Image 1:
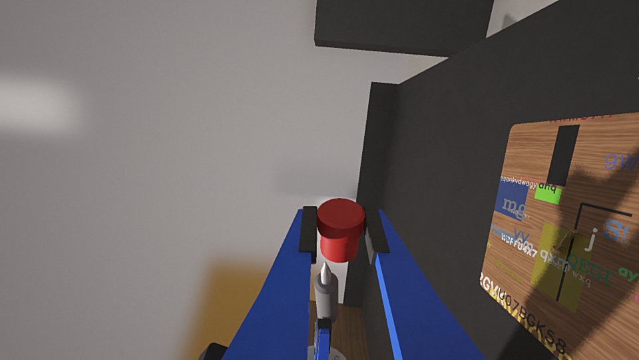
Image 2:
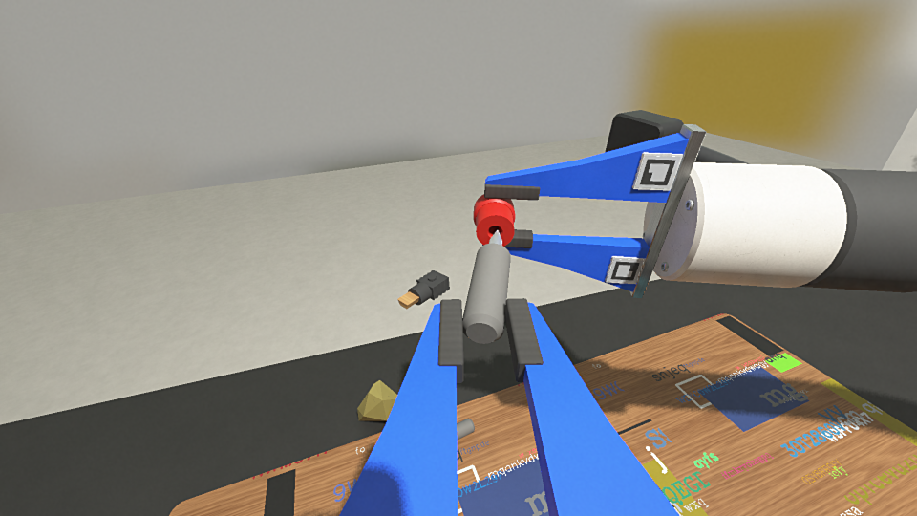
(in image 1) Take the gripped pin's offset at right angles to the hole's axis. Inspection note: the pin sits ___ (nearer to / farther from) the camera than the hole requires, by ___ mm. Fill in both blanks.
Nearer to, 0.8 mm
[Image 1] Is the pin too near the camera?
Yes
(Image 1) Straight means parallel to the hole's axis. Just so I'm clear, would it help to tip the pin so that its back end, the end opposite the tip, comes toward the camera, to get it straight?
Yes
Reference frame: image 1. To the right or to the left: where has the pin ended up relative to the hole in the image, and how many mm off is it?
To the left, 6.5 mm
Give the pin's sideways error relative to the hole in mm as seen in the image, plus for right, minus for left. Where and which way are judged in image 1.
-6.5 mm
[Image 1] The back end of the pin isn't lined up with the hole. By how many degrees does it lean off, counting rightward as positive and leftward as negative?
+2°
